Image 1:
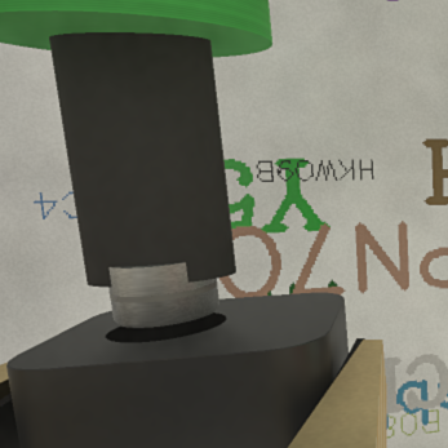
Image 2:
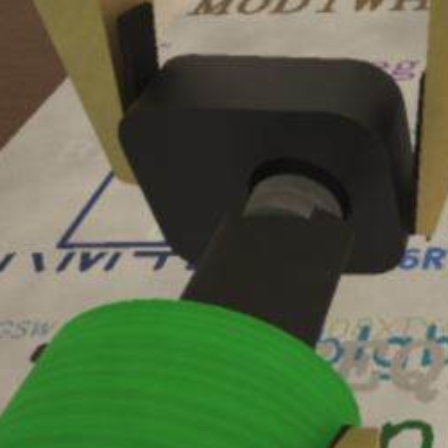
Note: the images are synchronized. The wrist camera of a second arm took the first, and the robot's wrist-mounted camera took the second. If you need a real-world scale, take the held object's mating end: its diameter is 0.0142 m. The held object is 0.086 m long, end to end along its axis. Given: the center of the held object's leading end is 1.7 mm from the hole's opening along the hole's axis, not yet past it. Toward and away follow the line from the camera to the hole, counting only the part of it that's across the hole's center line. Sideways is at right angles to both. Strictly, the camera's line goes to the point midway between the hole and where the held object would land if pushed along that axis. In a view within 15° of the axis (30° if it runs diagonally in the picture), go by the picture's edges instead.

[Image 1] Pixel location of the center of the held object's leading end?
(169, 314)
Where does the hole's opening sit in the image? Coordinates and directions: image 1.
(168, 326)
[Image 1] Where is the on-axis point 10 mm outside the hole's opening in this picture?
(160, 262)
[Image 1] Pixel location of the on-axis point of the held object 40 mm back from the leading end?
(133, 45)
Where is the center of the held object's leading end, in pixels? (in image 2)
(298, 208)
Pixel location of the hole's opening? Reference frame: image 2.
(300, 198)
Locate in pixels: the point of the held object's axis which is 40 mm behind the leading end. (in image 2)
(212, 399)
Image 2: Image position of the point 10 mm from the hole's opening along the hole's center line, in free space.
(283, 238)
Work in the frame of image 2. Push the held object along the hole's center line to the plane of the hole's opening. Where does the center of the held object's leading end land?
(301, 202)
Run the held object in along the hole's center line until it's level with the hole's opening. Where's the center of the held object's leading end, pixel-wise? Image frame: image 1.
(170, 324)
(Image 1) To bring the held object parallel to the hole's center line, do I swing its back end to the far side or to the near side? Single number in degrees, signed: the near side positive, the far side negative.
-1
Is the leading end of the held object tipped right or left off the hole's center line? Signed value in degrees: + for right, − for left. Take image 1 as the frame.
0
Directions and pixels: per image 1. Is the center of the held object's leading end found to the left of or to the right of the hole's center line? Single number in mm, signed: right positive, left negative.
0.2
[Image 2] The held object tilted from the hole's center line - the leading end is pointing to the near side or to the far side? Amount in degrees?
Far side, 1°
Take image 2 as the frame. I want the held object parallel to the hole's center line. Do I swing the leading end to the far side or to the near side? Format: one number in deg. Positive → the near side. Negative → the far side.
1
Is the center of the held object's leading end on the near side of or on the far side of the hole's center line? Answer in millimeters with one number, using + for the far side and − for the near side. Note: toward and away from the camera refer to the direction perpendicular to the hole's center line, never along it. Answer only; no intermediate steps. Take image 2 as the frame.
0.6
